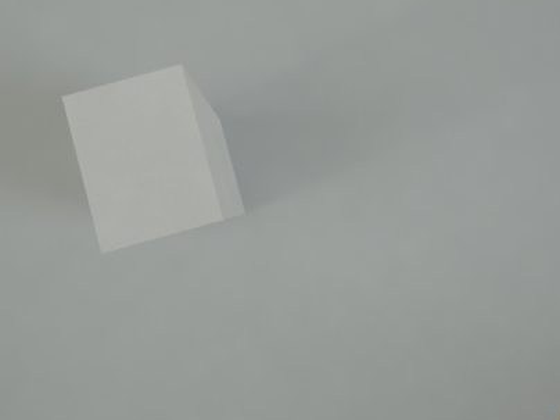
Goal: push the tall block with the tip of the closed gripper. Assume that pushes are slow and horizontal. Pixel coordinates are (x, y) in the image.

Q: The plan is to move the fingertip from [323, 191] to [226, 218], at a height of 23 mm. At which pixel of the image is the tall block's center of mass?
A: [175, 169]

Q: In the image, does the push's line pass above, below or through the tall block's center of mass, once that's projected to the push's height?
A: Below it

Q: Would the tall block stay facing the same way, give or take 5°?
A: No
